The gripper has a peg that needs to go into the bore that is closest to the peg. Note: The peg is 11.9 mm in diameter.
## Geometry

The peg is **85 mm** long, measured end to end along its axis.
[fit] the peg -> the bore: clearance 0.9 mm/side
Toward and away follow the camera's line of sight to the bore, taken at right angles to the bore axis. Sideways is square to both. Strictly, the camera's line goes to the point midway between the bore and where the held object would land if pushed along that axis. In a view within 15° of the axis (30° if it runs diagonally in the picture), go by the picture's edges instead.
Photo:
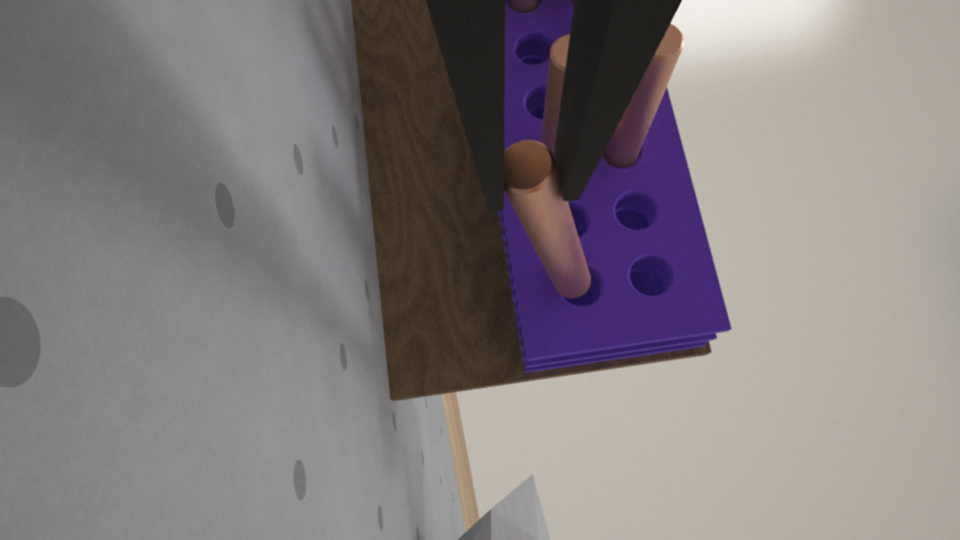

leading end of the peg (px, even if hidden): (572, 281)
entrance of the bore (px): (580, 285)
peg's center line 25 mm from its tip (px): (562, 257)
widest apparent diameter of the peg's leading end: 33 px
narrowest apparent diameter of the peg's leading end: 31 px
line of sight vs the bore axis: 18°
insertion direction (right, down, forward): [0.04, 0.29, 0.96]
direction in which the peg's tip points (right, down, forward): [0.25, 0.28, 0.93]
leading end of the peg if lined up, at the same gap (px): (581, 283)
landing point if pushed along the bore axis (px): (571, 283)

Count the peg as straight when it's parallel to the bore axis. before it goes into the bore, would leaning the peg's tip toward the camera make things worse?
no
